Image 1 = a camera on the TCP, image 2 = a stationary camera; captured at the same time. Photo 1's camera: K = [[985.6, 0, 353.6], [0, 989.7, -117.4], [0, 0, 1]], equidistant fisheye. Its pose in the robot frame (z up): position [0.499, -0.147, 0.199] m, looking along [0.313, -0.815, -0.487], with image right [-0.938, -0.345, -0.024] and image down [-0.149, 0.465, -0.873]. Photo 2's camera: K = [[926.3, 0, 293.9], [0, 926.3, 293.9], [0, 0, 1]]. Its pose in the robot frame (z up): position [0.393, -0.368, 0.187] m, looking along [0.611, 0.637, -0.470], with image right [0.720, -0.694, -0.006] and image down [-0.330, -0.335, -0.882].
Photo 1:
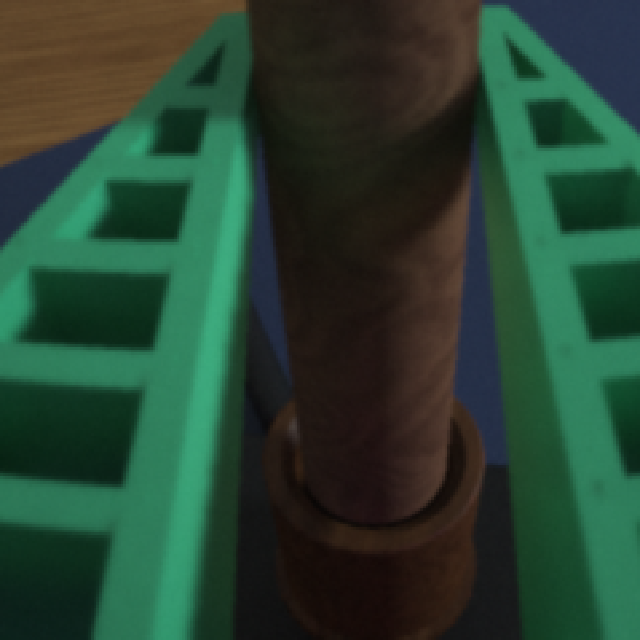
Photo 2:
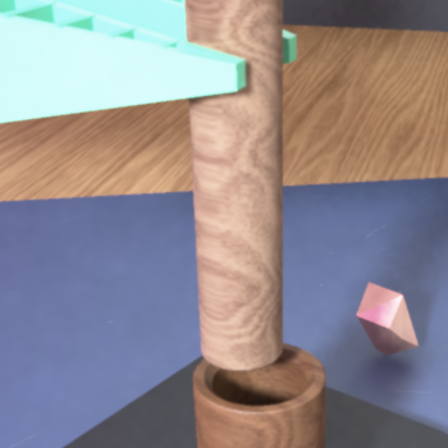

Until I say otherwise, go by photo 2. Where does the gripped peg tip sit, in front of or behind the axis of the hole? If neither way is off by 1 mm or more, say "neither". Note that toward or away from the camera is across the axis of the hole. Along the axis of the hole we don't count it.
behind
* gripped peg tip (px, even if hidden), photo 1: (374, 465)
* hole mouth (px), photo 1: (373, 454)
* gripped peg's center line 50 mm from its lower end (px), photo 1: (369, 255)
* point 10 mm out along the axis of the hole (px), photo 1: (372, 424)
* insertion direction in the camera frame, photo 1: [0.02, 0.87, 0.49]
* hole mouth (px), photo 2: (259, 374)
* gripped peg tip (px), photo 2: (242, 351)
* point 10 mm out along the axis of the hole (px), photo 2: (258, 340)
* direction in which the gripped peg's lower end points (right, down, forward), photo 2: [-0.01, 0.88, 0.47]
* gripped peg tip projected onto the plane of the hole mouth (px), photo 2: (242, 370)
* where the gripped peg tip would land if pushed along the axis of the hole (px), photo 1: (374, 481)
